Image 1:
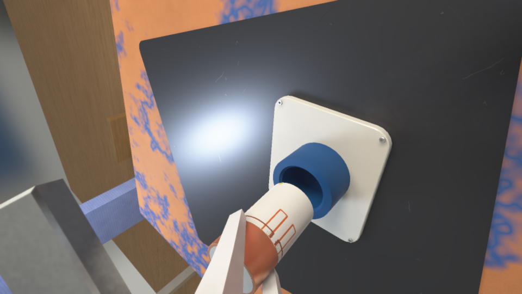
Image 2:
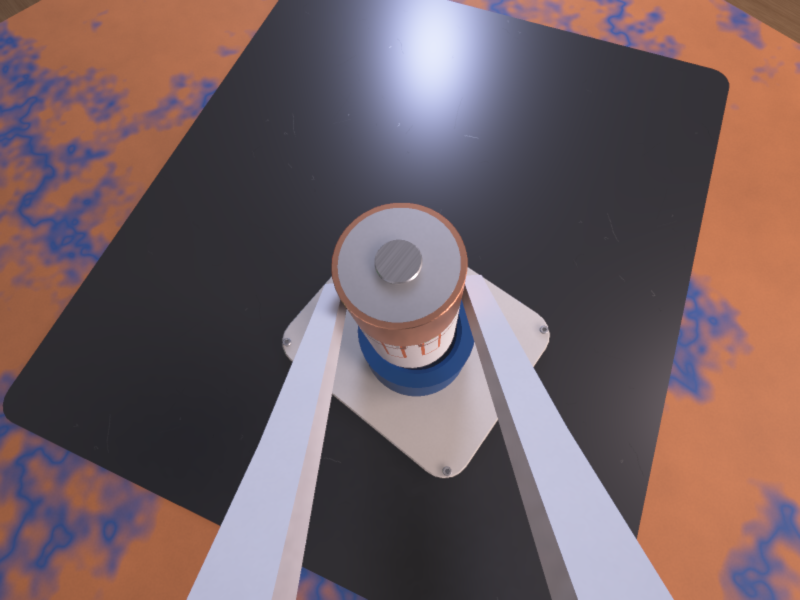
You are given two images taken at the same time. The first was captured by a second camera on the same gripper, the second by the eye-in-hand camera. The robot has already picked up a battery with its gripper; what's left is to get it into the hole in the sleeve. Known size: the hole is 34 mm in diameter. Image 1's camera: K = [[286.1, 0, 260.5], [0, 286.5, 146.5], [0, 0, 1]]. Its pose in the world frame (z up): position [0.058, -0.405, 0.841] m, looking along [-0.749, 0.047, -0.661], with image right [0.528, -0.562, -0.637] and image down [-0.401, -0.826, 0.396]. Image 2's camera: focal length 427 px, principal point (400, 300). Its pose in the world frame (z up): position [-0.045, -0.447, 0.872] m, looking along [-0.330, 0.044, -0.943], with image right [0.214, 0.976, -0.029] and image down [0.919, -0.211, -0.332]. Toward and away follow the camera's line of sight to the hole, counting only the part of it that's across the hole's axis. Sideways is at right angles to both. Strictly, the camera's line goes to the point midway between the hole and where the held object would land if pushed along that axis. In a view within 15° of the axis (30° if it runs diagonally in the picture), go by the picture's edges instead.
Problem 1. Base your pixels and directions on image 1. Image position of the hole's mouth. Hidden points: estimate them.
(300, 189)

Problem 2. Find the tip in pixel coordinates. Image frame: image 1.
(291, 203)

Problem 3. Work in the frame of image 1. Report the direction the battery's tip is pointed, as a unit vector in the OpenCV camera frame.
[0.59, -0.43, 0.68]

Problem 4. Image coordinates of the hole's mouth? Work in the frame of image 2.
(416, 328)

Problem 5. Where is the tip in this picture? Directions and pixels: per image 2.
(410, 324)

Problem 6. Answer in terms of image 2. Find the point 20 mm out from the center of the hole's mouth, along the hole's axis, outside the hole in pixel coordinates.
(416, 313)

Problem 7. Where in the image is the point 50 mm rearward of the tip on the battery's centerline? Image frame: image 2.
(401, 278)

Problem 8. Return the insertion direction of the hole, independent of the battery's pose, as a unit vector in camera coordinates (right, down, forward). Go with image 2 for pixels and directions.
[0.03, 0.33, 0.94]

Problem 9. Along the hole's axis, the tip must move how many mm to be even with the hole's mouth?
16.0 mm

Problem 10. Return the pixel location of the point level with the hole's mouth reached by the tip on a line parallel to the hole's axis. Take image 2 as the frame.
(411, 334)

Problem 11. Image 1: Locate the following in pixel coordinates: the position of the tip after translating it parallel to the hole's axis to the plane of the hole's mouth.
(304, 191)

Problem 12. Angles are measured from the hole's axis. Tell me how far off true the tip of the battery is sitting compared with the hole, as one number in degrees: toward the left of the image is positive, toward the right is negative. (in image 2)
-2°

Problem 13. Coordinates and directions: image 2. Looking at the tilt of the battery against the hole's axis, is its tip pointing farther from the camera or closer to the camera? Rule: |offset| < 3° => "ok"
ok

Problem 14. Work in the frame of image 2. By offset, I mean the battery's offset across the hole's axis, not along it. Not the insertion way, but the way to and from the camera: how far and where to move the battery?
2.7 mm farther from the camera

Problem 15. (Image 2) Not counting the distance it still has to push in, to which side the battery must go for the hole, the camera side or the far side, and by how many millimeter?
To the far side, 2.7 mm.

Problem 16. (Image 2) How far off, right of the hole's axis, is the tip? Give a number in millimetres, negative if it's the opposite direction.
-2.1

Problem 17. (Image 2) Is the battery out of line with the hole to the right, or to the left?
left
